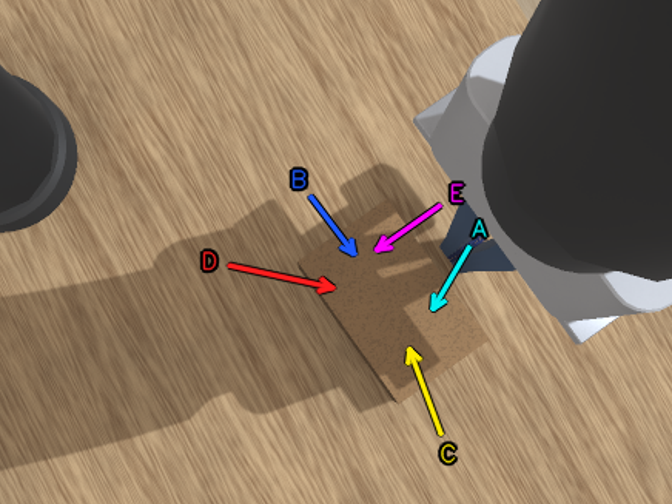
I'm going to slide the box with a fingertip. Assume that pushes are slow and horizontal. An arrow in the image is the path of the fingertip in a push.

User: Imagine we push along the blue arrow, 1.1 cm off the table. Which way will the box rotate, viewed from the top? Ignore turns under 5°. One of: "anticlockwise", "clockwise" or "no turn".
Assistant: no turn
